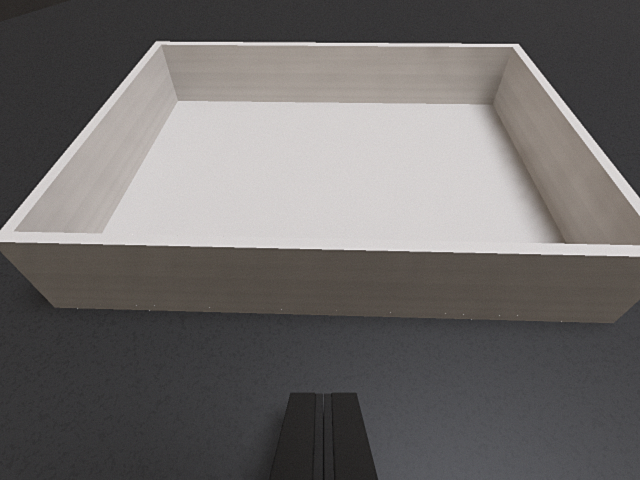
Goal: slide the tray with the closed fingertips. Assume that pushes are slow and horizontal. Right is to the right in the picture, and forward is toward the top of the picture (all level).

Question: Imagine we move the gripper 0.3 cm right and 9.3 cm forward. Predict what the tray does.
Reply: It slides along with almost no turn.

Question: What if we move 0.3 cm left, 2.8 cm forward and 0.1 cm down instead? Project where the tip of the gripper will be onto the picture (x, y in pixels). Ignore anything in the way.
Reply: [313, 323]
